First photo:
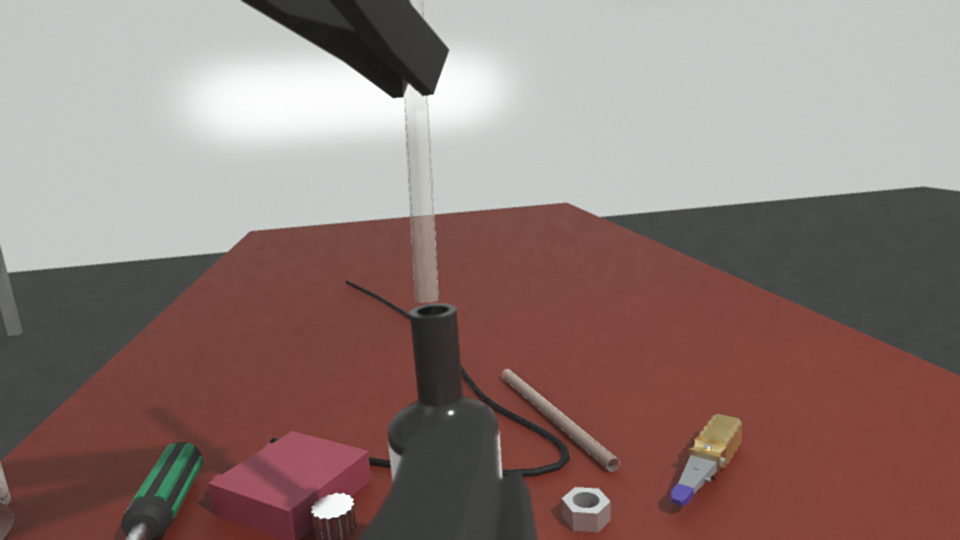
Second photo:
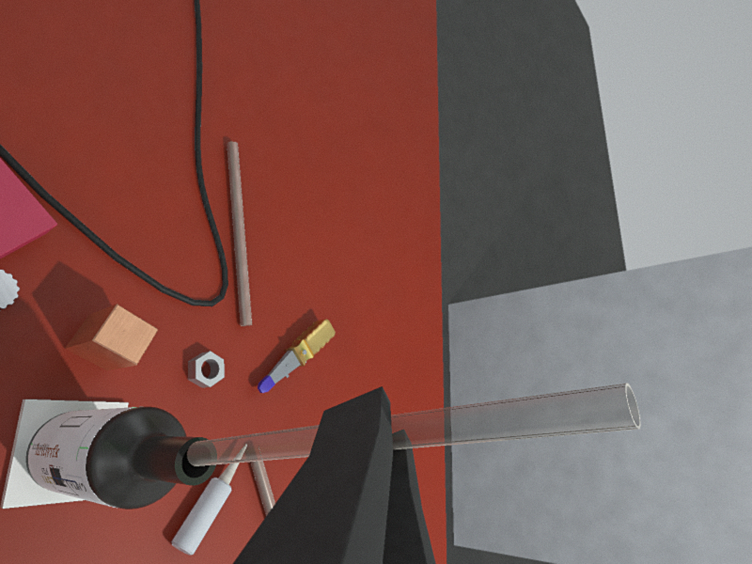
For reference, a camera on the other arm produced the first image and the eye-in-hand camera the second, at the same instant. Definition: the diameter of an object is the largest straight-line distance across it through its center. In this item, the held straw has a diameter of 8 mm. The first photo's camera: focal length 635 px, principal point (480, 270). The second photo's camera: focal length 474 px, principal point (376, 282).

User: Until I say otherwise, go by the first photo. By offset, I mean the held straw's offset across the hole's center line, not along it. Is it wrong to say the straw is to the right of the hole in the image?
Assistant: Yes
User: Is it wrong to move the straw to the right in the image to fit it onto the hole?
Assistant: No
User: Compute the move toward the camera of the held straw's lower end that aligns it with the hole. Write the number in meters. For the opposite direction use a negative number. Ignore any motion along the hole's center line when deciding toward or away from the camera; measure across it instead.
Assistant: 0.0024
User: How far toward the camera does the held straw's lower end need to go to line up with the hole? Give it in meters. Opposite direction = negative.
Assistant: 0.0024
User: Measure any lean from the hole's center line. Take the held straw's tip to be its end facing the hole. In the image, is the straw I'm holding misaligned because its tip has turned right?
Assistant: No
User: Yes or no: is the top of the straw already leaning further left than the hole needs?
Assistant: no
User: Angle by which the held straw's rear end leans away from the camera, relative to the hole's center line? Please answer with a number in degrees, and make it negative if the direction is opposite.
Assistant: 5
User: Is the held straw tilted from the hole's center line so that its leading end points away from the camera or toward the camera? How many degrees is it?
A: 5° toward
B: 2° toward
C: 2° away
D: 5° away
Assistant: A
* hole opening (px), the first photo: (433, 310)
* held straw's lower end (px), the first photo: (426, 300)
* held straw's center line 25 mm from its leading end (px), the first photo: (422, 225)
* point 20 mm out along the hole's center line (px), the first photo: (427, 251)
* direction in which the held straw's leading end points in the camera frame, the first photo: [0.04, 0.99, 0.15]
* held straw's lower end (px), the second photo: (198, 453)
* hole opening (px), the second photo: (196, 460)
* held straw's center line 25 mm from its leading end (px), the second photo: (244, 448)
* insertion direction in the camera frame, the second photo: [-0.76, 0.19, 0.63]
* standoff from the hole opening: 0.0030 m
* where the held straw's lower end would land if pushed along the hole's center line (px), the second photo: (193, 453)
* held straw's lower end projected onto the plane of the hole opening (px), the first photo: (427, 308)
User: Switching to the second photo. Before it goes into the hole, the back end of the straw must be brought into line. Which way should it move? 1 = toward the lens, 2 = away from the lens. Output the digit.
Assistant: 1
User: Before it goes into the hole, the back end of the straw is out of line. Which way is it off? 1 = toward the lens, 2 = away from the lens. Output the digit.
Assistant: 2
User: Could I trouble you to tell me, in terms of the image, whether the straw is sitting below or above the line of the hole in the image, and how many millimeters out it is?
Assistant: Above, 2.3 mm
